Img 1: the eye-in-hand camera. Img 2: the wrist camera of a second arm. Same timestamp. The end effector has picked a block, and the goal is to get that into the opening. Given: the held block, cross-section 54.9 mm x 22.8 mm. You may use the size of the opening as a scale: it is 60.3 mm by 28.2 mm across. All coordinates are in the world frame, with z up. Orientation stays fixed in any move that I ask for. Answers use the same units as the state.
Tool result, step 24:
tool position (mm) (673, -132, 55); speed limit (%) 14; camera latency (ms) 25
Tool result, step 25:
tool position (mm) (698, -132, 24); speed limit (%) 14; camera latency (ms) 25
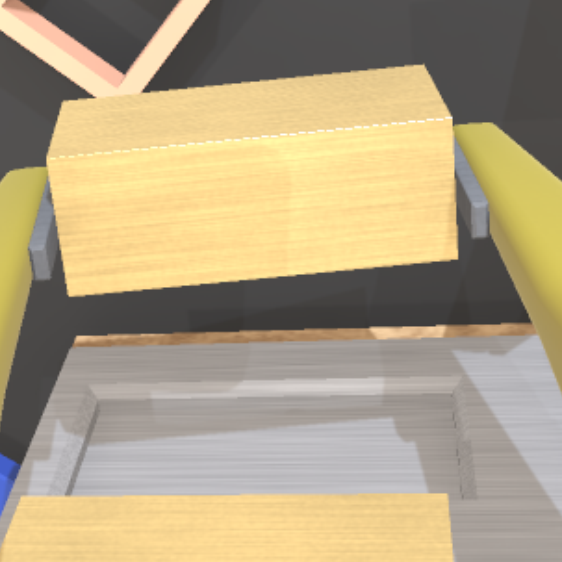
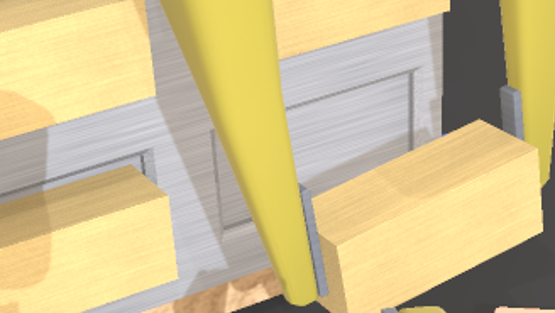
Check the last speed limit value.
14%
